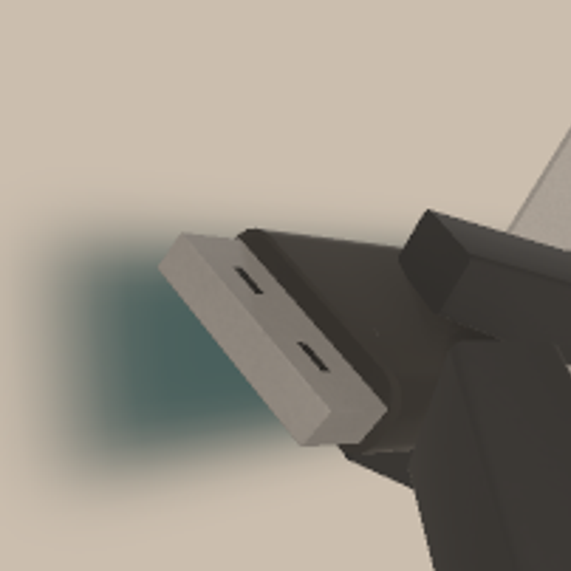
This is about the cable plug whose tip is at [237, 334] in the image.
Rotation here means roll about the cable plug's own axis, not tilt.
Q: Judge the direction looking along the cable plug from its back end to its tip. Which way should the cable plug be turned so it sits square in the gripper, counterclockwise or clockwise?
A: clockwise

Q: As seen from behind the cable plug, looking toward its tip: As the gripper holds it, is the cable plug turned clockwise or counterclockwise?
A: counterclockwise

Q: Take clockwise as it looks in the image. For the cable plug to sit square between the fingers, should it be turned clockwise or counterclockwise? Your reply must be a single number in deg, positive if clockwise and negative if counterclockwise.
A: -10
